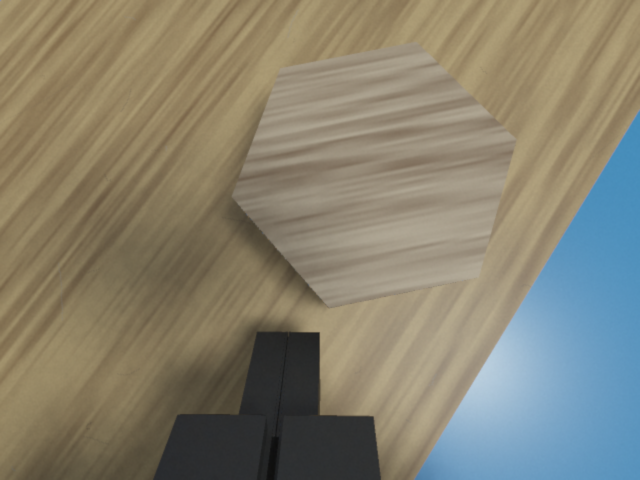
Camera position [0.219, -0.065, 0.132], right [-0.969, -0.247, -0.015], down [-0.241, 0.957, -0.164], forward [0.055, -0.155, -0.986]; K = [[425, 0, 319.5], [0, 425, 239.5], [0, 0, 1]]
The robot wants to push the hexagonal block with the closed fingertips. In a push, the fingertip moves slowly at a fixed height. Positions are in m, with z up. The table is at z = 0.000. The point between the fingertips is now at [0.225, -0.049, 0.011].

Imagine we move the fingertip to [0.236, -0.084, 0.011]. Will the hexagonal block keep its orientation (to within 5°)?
No

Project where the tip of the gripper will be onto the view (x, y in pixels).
[286, 231]

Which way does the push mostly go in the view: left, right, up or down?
up

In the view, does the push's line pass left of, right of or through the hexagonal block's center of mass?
Left of it
